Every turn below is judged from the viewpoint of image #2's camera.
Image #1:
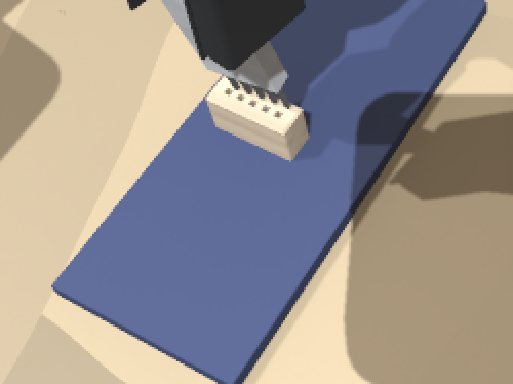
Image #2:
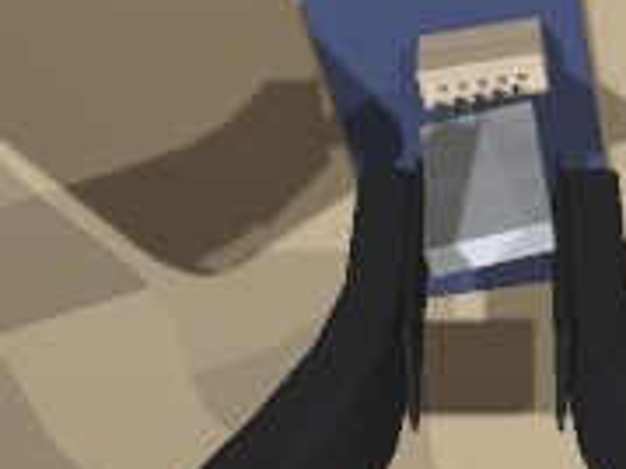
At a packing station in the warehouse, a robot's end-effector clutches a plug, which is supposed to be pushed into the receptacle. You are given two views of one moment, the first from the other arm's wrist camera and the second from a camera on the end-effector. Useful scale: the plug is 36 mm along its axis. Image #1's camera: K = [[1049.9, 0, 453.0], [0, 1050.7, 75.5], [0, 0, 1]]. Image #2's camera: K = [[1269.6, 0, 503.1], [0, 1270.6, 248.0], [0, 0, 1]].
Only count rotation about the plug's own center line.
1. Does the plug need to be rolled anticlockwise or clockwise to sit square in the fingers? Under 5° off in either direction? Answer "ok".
Clockwise

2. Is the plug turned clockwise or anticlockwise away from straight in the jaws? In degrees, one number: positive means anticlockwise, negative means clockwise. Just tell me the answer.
13
